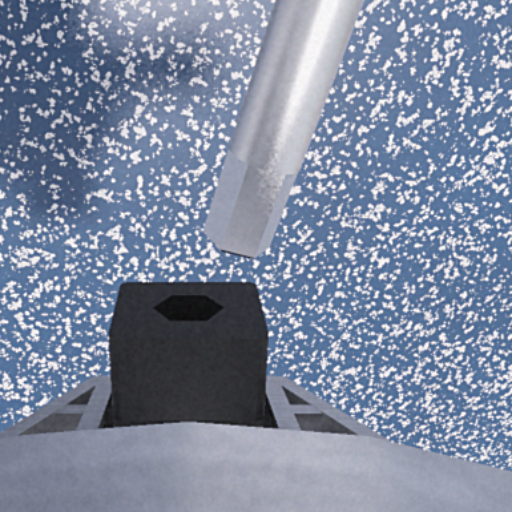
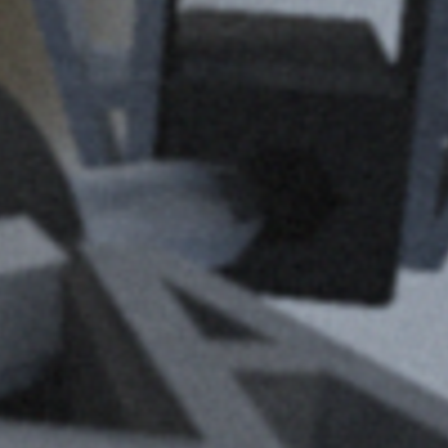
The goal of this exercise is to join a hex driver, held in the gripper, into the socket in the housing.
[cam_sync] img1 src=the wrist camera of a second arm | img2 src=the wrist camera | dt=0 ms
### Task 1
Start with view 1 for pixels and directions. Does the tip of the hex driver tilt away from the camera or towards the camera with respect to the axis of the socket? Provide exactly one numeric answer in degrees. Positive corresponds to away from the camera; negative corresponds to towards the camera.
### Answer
8
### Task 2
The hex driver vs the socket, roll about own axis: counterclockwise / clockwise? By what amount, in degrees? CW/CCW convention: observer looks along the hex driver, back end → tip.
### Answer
0°
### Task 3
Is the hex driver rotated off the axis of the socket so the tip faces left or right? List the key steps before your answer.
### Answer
Tip at (235, 243)
20 mm back along its center line: (299, 57)
If it were straight, that would be at (241, 45)
The difference has a component of 56.5 px right
At about 10.59 px/mm, that's 56.5 / 10.59 = 5.3 mm
Its back end leans asin(5.3 / 20) = 15° that way, so its tip points left
=> Left
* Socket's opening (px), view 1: (188, 307)
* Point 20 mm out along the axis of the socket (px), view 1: (188, 127)
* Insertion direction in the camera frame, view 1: [0.00, 0.91, 0.41]
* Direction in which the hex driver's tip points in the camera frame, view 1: [-0.26, 0.81, 0.53]
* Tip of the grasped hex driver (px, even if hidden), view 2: (212, 211)
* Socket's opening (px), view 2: (283, 194)
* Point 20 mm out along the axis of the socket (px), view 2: (294, 262)
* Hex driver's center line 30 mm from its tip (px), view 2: (81, 236)
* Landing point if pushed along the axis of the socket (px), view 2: (211, 187)
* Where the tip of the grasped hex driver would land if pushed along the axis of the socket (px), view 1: (233, 307)
